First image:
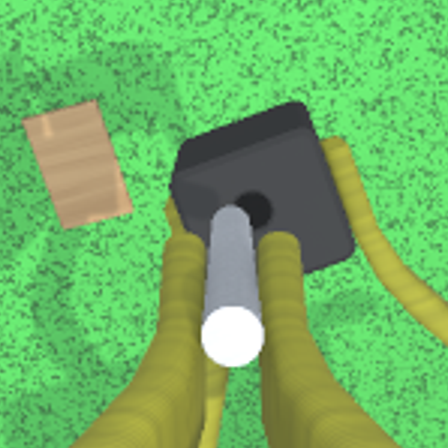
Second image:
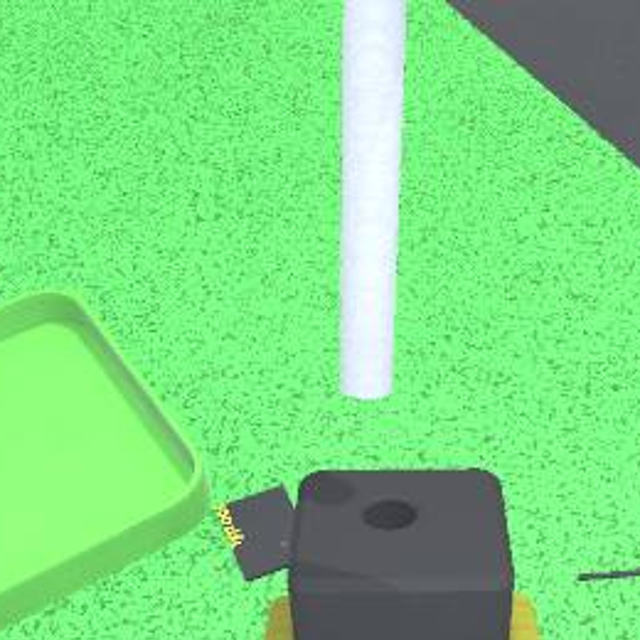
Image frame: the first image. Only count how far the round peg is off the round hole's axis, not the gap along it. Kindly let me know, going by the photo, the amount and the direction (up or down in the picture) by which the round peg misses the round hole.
Up, 1.8 mm

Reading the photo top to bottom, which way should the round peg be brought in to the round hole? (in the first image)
Toward the bottom

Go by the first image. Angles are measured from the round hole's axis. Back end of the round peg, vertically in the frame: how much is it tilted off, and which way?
6°, up

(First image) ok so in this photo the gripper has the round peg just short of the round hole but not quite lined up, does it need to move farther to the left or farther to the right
farther to the right

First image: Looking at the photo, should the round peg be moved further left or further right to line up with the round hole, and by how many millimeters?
Further right, 3.3 mm
